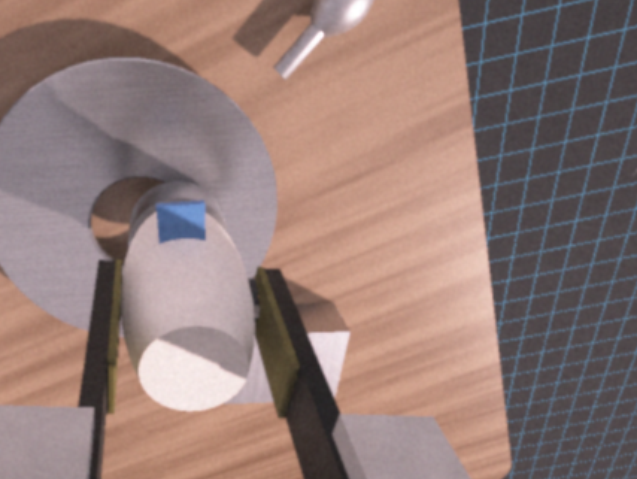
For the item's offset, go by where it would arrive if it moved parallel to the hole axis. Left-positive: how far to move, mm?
10.0 mm
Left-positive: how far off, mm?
-10.0 mm
